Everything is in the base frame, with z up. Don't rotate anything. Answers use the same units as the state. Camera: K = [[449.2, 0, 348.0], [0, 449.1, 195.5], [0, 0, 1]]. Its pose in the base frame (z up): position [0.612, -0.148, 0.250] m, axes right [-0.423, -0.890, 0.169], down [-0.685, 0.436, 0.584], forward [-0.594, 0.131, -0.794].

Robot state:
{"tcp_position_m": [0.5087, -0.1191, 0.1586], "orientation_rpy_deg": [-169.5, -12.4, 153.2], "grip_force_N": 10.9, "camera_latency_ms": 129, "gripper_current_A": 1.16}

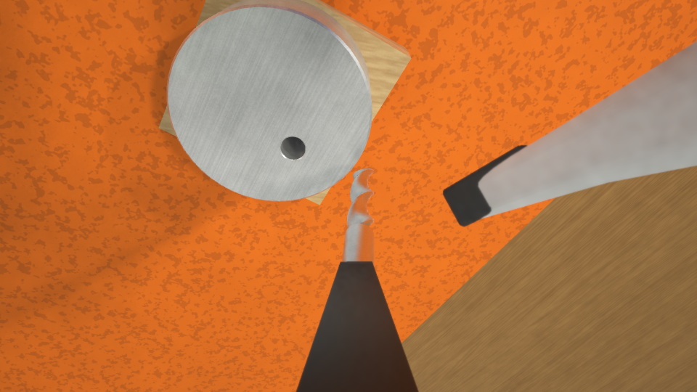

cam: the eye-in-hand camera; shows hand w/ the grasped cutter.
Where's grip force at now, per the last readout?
10.9 N

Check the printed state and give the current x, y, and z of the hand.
[0.5087, -0.1191, 0.1586]
